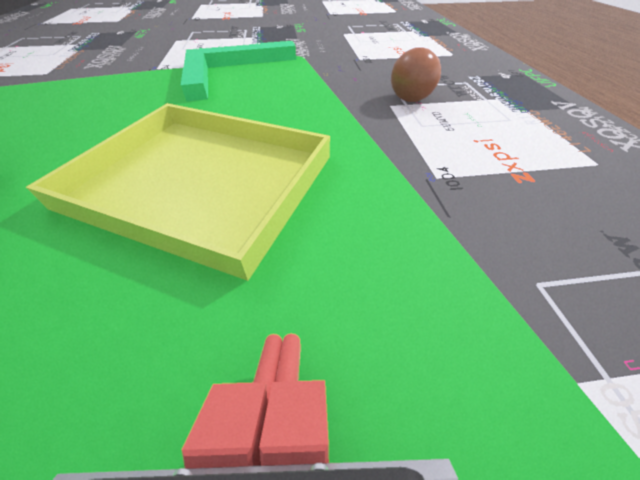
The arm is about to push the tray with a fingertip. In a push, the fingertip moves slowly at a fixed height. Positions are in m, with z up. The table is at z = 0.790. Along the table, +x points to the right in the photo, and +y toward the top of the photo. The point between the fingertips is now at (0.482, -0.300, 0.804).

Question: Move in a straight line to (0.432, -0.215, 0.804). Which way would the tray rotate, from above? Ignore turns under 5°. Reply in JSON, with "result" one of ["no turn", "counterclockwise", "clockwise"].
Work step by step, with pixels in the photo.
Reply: The push goes from (283, 344) to (222, 224).
In the photo, it goes mostly up.
The center of mass is at (199, 175). Projected to the push's height, it's at (196, 167).
The push's line passes through the center of mass.
Pushing up, through the center of mass, slides it with almost no turn.
Answer: {"result": "no turn"}

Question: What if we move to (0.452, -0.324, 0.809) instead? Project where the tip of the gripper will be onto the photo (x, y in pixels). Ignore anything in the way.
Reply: (208, 395)

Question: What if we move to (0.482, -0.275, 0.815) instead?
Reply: (284, 289)

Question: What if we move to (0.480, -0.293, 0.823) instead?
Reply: (275, 314)
